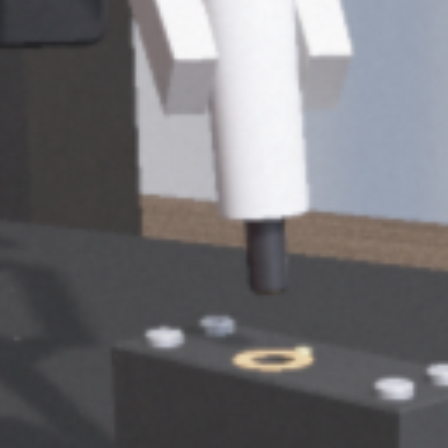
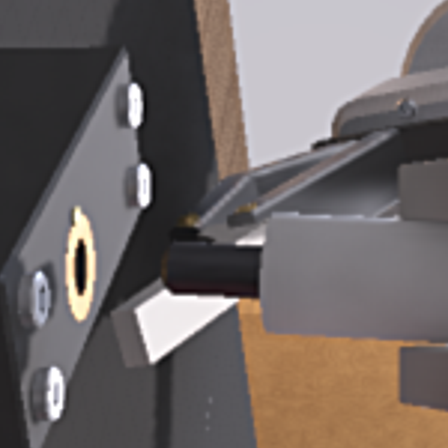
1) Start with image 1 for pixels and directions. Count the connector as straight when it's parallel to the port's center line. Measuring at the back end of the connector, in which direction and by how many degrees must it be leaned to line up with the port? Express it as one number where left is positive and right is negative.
-3.4°
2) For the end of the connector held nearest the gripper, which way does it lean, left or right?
left
